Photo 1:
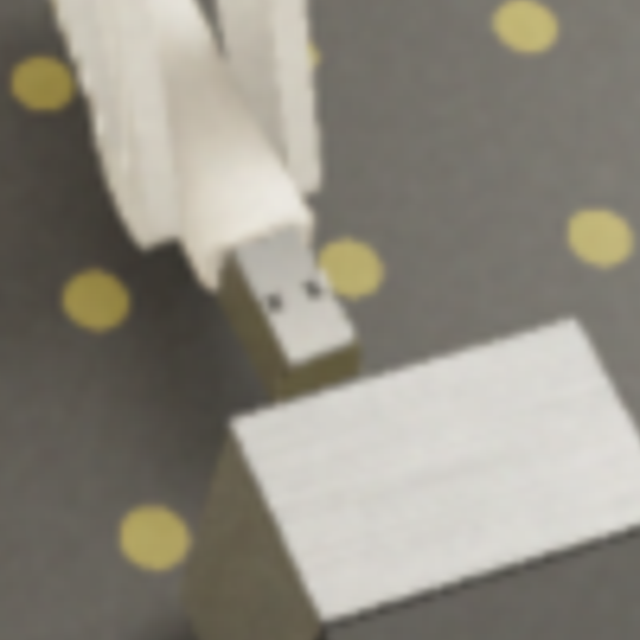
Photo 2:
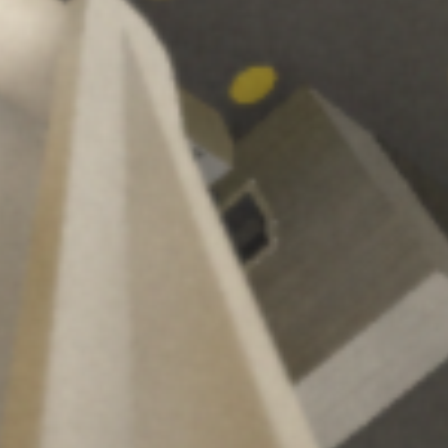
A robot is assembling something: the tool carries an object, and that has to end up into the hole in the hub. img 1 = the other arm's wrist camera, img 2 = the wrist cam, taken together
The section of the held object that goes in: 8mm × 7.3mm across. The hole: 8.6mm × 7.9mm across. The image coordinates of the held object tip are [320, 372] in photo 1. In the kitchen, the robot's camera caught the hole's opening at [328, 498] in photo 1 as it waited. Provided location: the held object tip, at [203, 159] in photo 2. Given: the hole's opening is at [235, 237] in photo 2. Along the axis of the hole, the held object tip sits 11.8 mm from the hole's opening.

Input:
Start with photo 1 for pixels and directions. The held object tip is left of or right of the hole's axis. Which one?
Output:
right
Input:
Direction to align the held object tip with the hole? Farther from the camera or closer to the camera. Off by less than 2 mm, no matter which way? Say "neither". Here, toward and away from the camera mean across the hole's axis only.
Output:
closer
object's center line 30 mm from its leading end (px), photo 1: [174, 94]
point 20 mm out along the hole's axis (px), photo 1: [231, 293]
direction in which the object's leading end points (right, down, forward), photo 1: [0.33, 0.77, -0.55]
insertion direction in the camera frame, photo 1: [0.31, 0.79, -0.54]
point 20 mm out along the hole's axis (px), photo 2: [133, 174]
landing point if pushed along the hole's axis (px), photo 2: [259, 196]
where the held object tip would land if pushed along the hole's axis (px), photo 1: [379, 493]
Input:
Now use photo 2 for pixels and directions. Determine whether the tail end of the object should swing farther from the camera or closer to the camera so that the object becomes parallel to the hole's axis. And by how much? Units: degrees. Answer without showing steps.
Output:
closer, 2°
